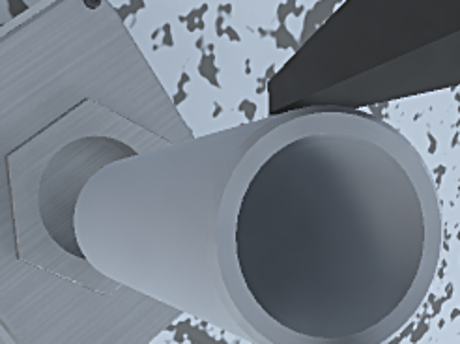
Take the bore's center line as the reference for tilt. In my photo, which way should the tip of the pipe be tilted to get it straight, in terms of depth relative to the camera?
Toward the camera
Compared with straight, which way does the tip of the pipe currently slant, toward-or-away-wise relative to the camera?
Away from the camera
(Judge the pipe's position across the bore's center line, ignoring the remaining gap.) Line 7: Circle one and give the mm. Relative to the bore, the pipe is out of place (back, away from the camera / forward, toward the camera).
Back, away from the camera, 4.9 mm
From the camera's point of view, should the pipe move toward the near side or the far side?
Toward the near side.
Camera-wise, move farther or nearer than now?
Nearer
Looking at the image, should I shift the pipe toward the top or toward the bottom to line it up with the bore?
Shift it toward the top of the image.
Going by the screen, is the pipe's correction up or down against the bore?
The correction is up on the screen.
